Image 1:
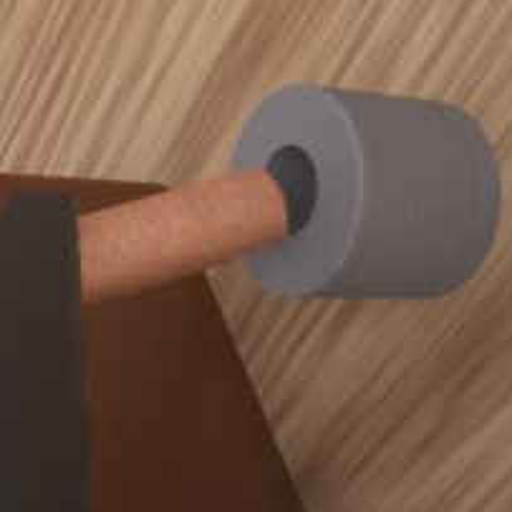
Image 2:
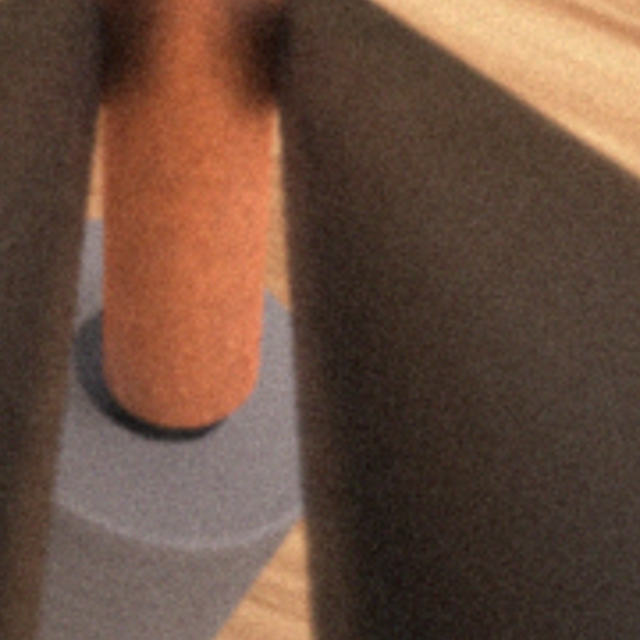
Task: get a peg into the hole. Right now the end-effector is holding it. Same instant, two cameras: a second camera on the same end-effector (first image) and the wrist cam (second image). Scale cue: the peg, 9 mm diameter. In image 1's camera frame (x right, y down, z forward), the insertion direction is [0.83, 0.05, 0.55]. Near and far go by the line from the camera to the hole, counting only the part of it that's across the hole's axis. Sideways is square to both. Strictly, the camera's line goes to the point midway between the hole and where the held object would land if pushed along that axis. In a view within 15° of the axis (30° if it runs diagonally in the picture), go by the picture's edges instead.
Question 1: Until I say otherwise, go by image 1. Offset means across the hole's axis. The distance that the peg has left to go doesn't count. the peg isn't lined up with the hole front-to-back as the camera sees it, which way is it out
forward, toward the camera
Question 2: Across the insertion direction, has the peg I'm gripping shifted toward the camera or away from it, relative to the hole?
It has shifted toward the camera.
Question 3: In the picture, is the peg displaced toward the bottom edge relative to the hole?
Yes
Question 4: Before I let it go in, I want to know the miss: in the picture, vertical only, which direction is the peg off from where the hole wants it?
Down
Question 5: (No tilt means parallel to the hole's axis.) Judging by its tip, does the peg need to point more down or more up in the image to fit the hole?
down
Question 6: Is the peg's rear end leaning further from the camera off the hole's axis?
Yes
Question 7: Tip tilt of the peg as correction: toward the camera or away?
As correction, the tip should be tilted 9.2° away from the camera.
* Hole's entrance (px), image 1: (287, 190)
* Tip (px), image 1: (271, 204)
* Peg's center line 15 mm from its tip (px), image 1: (146, 242)
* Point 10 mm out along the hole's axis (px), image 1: (214, 185)
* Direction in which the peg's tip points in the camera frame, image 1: [0.88, -0.26, 0.39]
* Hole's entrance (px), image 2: (153, 371)
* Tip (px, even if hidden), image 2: (180, 372)
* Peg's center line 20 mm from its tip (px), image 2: (187, 140)
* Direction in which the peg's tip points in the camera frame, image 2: [-0.01, 0.70, 0.71]
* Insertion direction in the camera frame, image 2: [-0.36, 0.68, 0.65]
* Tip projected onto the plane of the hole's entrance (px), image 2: (153, 416)
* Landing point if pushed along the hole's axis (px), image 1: (303, 206)
